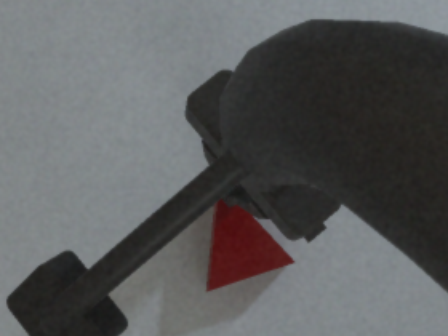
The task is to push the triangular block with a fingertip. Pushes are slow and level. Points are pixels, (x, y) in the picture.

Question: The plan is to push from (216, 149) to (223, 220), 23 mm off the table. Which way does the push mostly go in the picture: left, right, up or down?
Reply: down

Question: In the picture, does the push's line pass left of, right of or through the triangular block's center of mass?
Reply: Left of it

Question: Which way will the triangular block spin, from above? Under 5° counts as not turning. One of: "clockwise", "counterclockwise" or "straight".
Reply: counterclockwise
